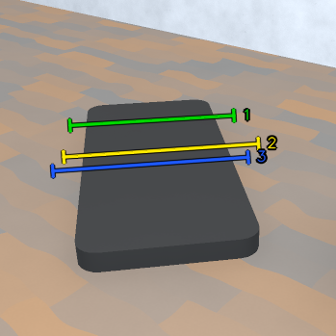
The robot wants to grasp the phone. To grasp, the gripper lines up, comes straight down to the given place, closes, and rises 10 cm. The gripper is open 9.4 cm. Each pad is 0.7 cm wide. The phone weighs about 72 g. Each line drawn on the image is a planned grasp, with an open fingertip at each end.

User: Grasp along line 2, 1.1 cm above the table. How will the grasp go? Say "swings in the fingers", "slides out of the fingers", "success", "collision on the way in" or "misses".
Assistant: misses
